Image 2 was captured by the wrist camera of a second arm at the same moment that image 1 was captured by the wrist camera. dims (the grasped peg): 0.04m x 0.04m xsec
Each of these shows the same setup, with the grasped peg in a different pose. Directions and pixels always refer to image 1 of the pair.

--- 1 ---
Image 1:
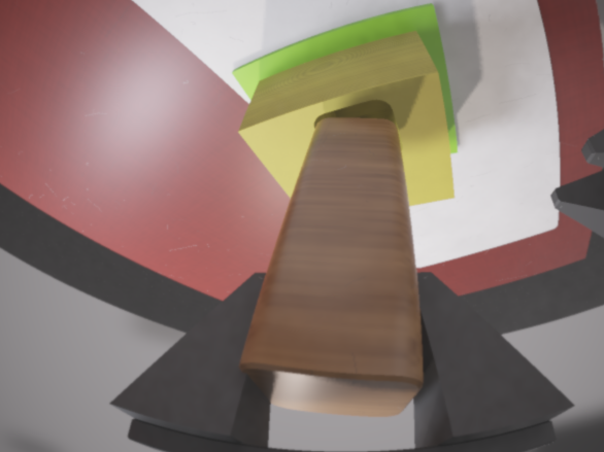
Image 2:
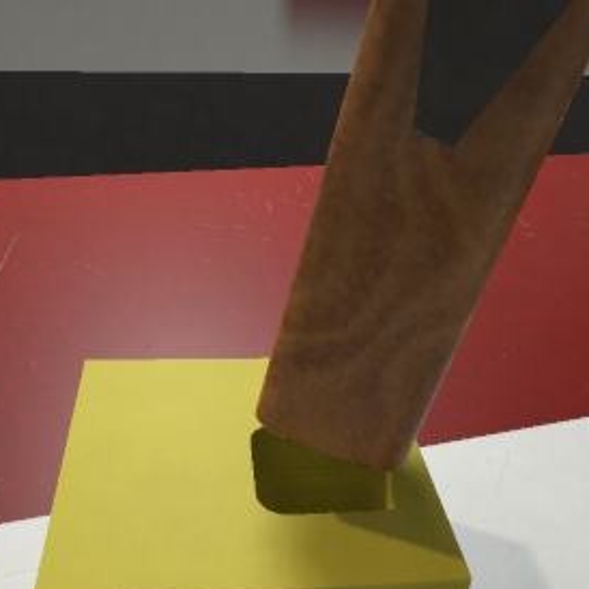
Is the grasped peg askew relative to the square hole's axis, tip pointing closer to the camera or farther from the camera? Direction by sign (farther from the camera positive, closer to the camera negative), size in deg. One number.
13.6

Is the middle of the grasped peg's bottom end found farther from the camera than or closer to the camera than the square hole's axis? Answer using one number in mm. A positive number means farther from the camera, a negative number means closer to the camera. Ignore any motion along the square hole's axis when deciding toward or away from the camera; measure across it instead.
-1.2
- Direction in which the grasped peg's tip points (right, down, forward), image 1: [0.12, -0.69, 0.72]

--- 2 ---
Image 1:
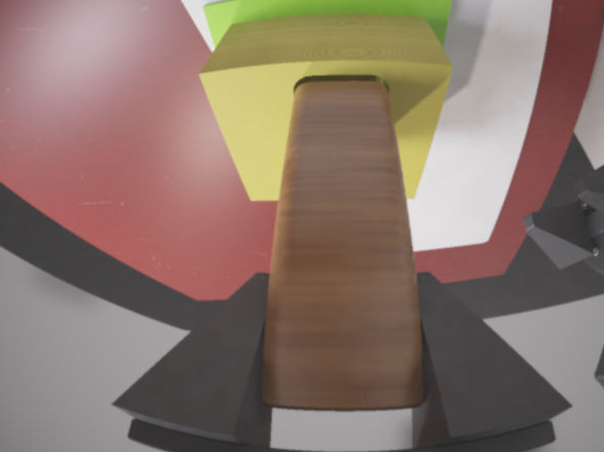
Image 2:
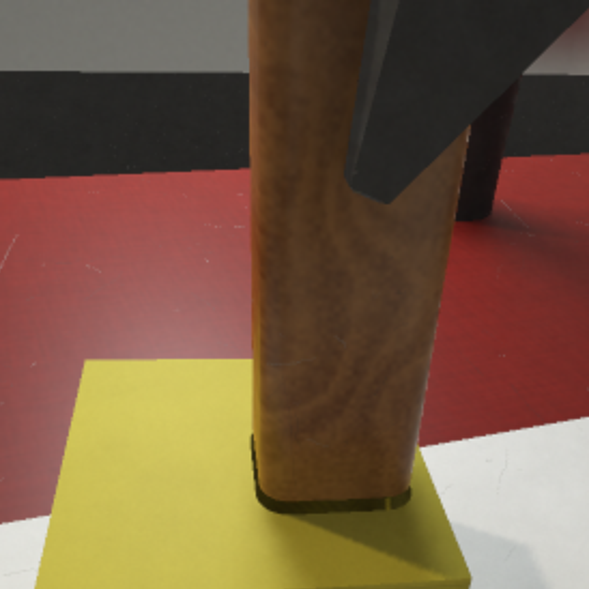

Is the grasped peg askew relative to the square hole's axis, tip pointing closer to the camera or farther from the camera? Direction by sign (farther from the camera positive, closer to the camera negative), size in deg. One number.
0.0

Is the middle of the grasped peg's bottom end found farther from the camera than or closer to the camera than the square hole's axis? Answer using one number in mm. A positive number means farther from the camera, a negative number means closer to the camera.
0.0
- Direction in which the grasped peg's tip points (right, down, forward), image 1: [0.02, -0.87, 0.49]

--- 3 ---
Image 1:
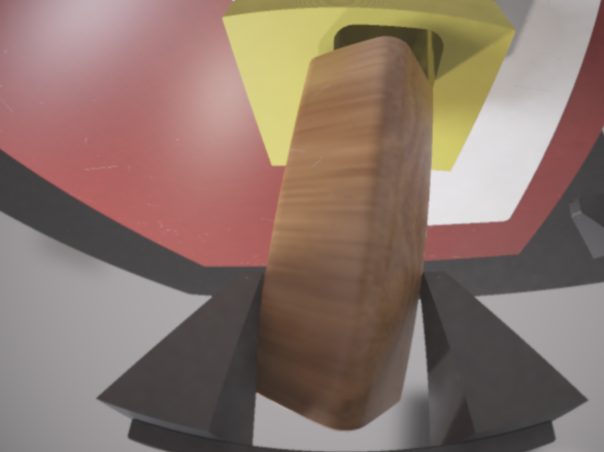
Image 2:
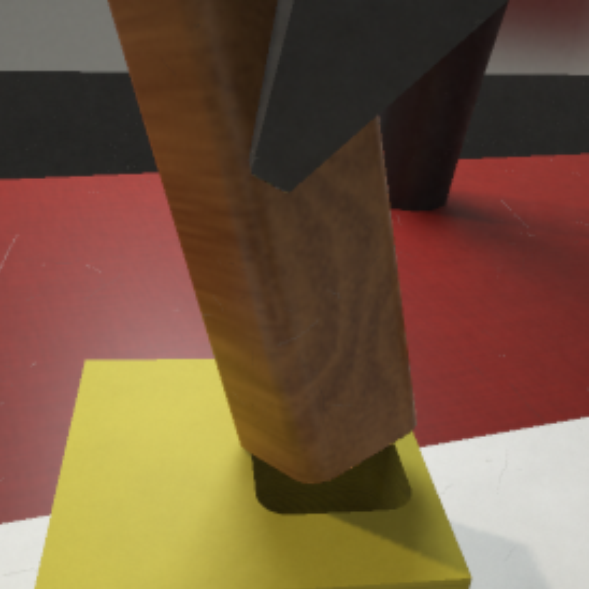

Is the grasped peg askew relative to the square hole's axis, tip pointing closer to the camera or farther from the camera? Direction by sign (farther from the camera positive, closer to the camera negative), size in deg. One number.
-12.2
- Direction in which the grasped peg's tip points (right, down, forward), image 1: [0.15, -0.97, 0.17]

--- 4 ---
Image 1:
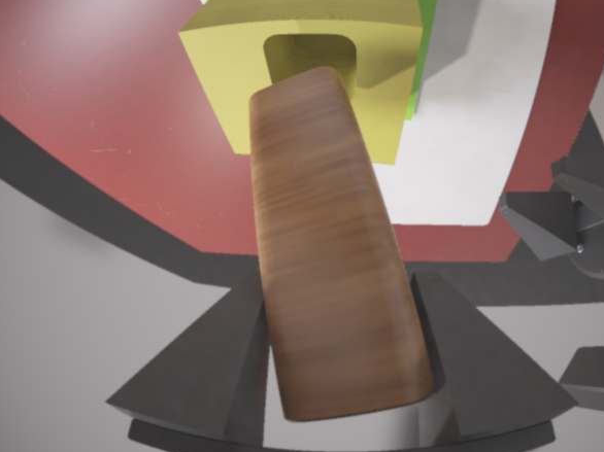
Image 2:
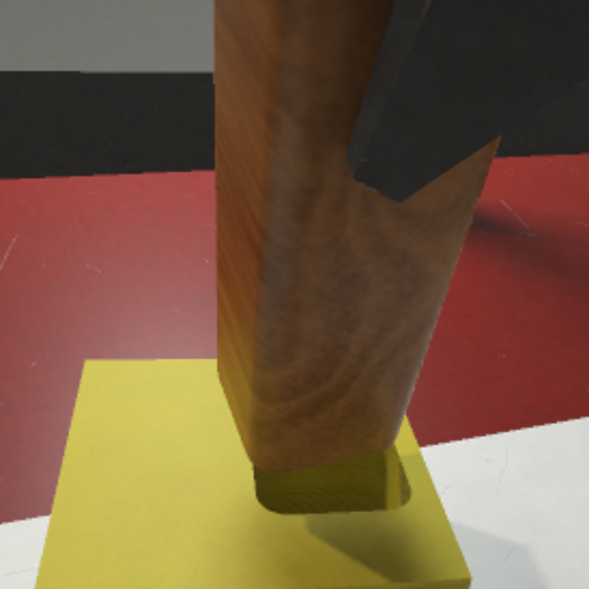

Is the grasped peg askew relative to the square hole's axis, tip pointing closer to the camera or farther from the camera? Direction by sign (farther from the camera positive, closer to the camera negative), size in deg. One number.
7.3

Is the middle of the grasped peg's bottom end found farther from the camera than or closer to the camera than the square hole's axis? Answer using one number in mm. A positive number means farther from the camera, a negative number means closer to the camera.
6.4
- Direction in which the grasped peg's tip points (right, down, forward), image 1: [-0.19, -0.89, 0.42]
